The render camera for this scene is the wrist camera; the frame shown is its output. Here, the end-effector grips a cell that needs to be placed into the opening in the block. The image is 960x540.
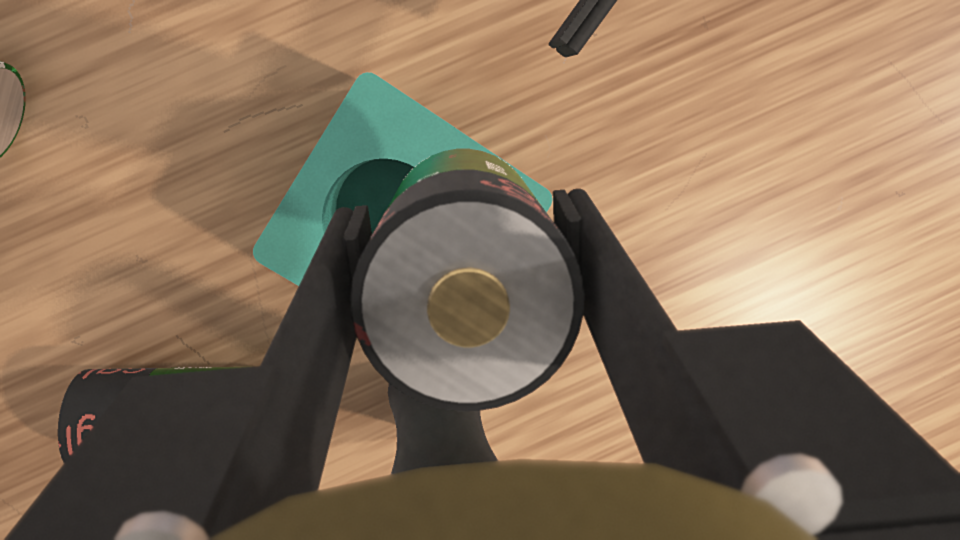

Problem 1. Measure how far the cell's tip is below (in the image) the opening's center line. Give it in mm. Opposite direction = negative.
-3.4

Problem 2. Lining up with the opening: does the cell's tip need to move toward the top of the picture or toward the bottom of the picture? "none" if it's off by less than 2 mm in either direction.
down

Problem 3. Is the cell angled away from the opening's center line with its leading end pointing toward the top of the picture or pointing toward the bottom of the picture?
up

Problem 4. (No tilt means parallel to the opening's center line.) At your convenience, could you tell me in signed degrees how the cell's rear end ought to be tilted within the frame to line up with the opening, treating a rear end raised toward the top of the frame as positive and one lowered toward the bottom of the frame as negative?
+6°

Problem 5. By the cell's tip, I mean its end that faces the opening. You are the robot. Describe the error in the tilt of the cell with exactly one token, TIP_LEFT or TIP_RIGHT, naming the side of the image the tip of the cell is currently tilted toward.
TIP_RIGHT
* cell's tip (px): (463, 220)
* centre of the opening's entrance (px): (384, 220)
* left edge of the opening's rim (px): (322, 221)
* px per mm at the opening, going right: 3.6
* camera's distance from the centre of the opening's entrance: 19.0 cm
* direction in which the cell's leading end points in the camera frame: [-0.04, -0.27, 0.96]
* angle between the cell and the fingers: 8°

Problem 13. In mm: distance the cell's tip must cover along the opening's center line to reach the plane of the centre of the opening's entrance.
Unclear from nearly end-on: about 25 to 45 mm. A side view would settle it.
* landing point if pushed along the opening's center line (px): (452, 208)
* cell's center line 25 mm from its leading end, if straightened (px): (474, 233)
